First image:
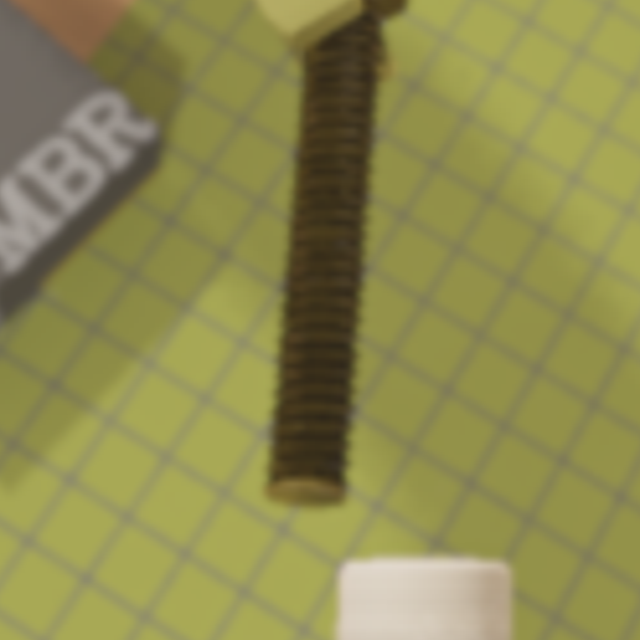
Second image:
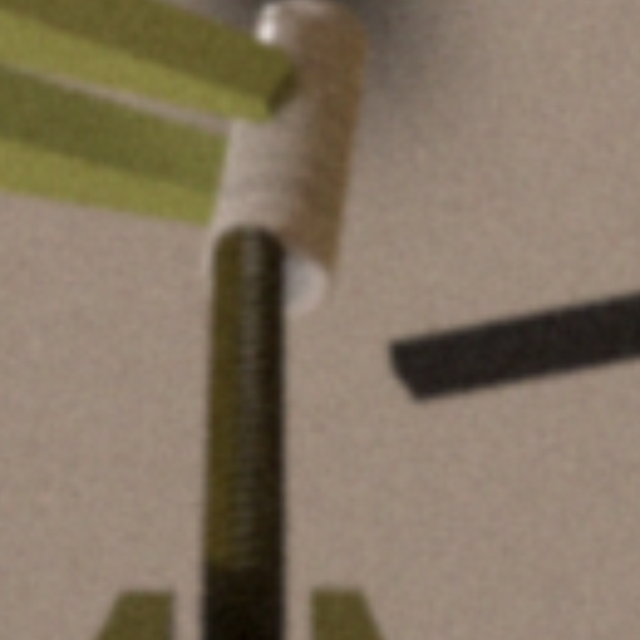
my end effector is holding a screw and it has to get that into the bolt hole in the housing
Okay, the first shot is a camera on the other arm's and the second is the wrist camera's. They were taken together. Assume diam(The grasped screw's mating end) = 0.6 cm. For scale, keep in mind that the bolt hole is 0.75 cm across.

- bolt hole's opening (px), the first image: (425, 564)
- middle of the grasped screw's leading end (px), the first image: (305, 499)
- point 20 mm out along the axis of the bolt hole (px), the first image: (428, 260)
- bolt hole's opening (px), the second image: (268, 276)
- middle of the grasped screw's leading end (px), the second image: (248, 246)
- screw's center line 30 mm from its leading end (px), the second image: (243, 594)
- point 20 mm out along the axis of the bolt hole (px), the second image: (230, 482)
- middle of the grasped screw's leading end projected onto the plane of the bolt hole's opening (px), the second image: (256, 208)
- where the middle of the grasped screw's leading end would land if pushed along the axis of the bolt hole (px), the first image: (303, 565)

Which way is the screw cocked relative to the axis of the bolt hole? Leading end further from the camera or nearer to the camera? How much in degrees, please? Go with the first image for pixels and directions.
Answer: nearer, 8 deg

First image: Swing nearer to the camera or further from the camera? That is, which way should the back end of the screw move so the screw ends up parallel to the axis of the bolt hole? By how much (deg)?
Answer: nearer, 8 deg

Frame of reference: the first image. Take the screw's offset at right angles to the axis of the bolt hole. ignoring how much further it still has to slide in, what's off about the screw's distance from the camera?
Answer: it's too far

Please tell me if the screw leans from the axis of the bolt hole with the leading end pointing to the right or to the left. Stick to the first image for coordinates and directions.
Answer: left

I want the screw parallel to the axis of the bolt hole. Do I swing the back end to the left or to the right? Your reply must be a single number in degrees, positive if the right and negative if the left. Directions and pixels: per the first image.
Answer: -3

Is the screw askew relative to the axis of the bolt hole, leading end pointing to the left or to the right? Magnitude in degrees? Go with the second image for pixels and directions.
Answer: left, 8 deg
